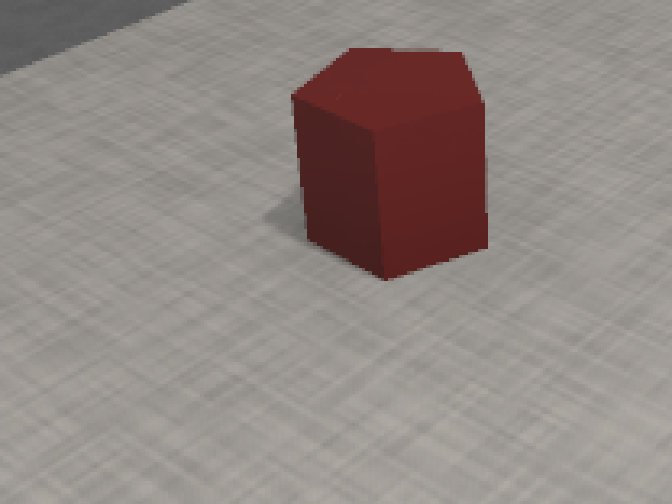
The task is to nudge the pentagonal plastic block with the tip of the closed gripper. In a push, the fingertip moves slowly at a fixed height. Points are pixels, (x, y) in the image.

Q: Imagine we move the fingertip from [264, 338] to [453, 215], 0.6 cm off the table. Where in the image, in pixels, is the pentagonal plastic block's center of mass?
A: [397, 158]

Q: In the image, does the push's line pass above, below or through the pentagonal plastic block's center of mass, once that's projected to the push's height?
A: Below it

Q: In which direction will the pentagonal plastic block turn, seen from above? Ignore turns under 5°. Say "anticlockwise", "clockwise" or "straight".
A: anticlockwise
